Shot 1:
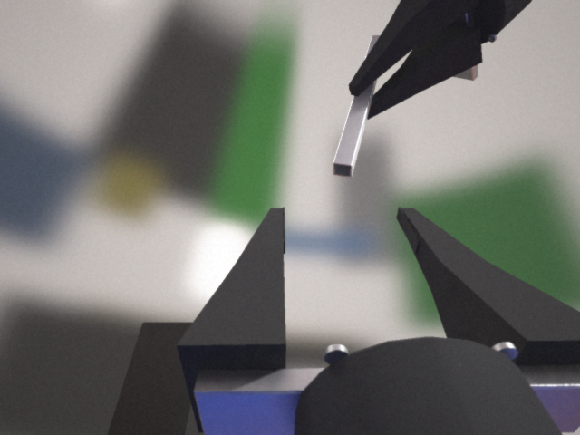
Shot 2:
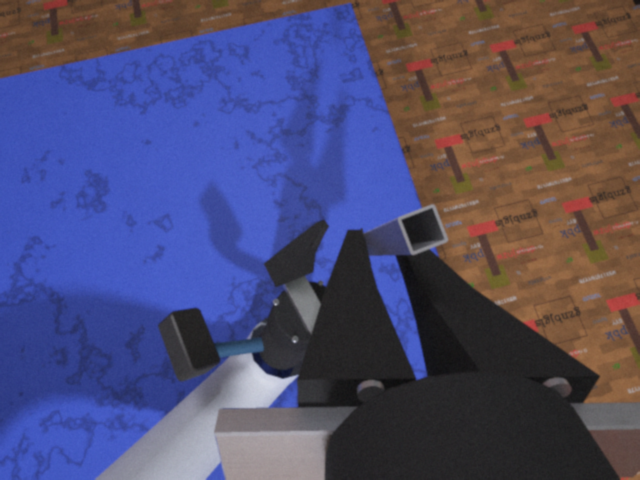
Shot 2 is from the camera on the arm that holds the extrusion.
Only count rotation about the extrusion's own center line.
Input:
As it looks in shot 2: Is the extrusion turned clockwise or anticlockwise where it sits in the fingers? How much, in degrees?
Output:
anticlockwise, 21 degrees
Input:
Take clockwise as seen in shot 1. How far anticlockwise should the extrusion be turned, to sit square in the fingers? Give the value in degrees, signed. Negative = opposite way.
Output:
21
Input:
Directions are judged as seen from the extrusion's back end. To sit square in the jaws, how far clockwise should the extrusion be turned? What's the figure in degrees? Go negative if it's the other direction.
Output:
21
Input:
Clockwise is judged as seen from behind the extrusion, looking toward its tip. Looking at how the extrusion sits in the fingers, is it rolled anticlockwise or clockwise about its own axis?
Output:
anticlockwise
